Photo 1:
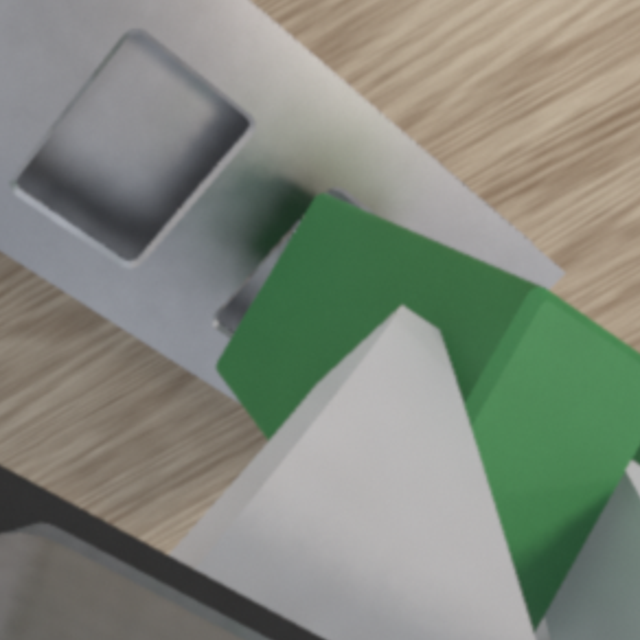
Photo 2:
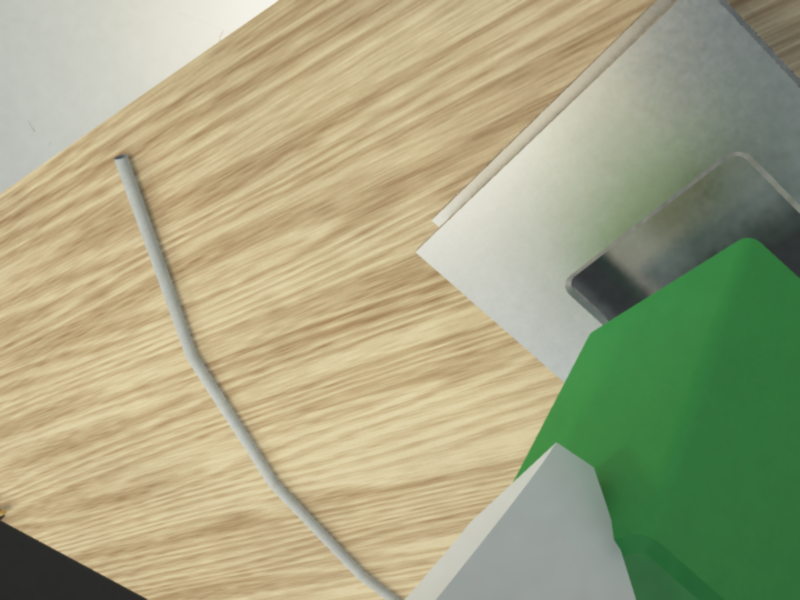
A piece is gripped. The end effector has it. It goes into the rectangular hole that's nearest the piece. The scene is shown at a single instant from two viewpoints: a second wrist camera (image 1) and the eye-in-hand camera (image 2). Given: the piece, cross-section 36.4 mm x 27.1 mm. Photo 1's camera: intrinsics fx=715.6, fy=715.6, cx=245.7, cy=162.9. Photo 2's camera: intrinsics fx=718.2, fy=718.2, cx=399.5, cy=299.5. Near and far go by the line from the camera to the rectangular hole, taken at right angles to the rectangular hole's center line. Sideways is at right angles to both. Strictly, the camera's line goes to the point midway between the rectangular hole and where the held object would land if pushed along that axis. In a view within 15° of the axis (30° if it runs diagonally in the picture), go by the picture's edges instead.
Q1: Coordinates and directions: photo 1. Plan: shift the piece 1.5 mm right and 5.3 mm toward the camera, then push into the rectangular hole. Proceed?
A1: Not yet. That move goes the wrong way. Swing the piece's back end 17° left and 4° away from the camera, pivoting on its leading end. Twist it 4° clockwise, as seen from its back end. Move the piece 1.5 mm right and 5.3 mm away from the camera. Then guide it straight in.

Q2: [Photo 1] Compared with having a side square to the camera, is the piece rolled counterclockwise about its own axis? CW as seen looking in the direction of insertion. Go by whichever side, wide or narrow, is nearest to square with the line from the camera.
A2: yes
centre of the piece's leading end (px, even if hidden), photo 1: [320, 309]
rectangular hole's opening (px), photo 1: [323, 293]
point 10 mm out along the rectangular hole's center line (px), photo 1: [334, 320]
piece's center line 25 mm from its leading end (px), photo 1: [395, 367]
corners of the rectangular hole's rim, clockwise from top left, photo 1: [335, 188], [432, 265], [312, 388], [213, 322]
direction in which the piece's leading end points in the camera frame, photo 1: [-0.35, -0.16, 0.92]
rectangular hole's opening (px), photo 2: [698, 275]
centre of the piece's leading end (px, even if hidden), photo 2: [720, 341]
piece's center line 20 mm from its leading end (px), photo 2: [689, 430]
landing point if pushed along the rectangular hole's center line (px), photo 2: [712, 299]
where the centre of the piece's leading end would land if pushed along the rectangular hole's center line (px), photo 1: [307, 275]

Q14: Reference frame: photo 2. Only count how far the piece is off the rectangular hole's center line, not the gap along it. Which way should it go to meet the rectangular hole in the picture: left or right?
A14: Left
